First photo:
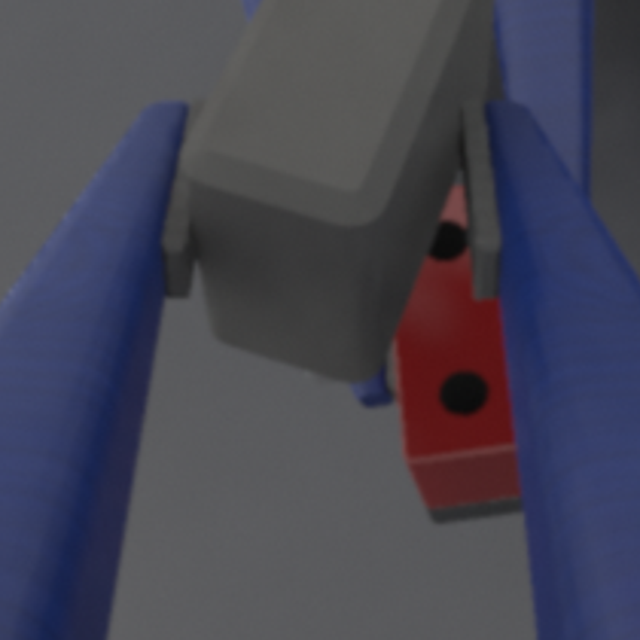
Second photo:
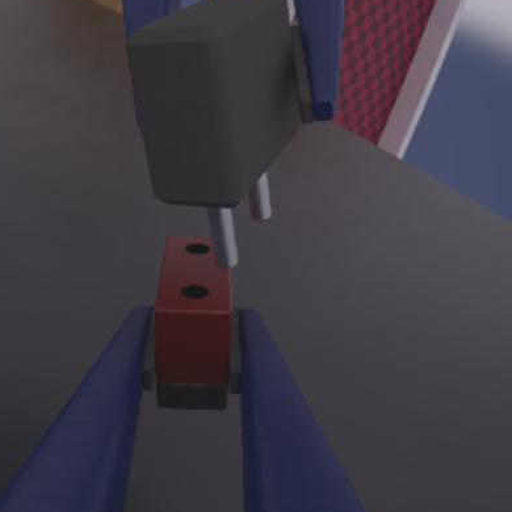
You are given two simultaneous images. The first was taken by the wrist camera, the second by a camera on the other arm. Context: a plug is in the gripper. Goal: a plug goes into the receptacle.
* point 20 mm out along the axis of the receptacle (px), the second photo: (197, 177)
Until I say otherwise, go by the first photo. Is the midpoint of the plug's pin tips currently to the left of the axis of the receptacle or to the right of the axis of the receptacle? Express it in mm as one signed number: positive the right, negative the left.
-9.4
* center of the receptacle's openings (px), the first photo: (454, 315)
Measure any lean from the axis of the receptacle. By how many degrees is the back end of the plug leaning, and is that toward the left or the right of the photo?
10°, toward the right.
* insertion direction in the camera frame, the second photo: [-0.02, 0.94, 0.35]
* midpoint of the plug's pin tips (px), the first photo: (355, 295)
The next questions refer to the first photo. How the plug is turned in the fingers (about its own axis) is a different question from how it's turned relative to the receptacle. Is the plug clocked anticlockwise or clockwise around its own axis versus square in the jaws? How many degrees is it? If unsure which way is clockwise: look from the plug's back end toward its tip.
clockwise, 19 degrees
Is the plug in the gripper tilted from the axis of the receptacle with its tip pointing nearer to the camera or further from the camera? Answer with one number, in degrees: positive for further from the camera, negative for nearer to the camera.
-2
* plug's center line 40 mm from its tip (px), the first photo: (353, 63)
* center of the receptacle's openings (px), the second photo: (196, 268)
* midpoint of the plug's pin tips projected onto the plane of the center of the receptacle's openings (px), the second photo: (243, 271)
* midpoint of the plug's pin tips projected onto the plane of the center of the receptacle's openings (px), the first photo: (366, 322)
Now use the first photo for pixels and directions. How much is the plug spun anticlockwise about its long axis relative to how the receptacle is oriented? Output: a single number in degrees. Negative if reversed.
-23
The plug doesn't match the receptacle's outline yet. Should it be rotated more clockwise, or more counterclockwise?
It should be rotated more counterclockwise.
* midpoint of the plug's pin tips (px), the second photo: (245, 239)
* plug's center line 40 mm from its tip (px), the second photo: (217, 42)
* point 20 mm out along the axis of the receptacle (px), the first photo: (432, 232)
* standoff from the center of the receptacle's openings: 7.3 mm
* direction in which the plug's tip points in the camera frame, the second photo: [0.15, 0.90, 0.40]
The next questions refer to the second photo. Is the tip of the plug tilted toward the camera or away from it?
away
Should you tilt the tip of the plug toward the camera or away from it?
toward
